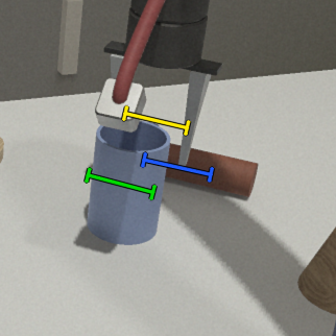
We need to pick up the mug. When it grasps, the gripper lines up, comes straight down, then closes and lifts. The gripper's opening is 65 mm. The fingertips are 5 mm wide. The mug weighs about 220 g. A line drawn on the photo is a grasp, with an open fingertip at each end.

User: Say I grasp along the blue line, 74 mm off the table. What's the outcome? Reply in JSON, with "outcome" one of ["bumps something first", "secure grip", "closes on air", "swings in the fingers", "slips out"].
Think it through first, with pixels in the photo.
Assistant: Open fingertips: (144, 159) and (210, 174)
Way in: clear.
The fingers overlap it by 28 mm from their tips.
Width at the pads: 7 mm
Once gripped, the pads press on it head-on.
Weight: about 220 g
Center of mass: (129, 184), 32 mm horizontally from the middle of where it's gripped
The pads can hold that.
Answer: {"outcome": "secure grip"}
